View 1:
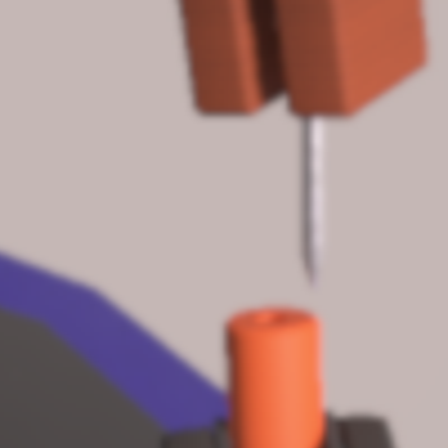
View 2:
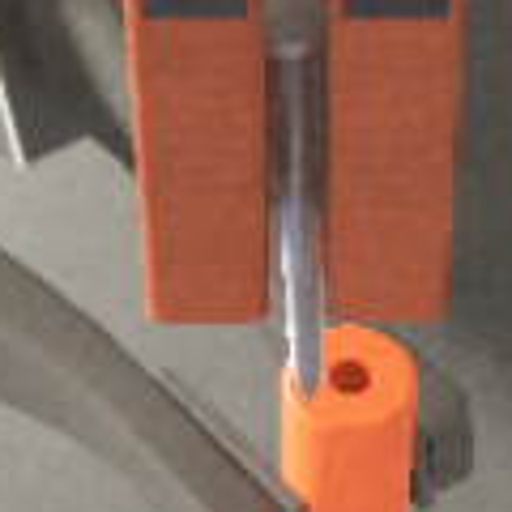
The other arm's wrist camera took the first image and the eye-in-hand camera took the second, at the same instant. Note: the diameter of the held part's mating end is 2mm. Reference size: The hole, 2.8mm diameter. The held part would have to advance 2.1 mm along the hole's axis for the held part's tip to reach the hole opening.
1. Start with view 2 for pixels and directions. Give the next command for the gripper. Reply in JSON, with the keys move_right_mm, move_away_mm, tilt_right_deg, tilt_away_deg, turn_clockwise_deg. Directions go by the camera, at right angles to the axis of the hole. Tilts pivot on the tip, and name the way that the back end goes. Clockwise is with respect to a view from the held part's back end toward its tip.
{"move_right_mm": 2.4, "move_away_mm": 3.3, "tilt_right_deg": 2, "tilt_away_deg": 1, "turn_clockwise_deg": 0}
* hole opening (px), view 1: [271, 318]
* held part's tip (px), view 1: [313, 288]
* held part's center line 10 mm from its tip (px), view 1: [313, 173]
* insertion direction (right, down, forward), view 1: [0.05, 0.98, 0.19]
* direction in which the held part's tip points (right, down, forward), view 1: [0.02, 0.98, 0.19]
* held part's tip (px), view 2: [310, 400]
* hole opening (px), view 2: [350, 376]
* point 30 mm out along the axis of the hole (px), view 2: [360, 22]
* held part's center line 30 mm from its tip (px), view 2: [290, 45]
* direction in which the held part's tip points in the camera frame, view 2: [0.00, 0.60, 0.80]
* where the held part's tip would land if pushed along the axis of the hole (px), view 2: [310, 420]
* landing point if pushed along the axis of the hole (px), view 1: [314, 311]
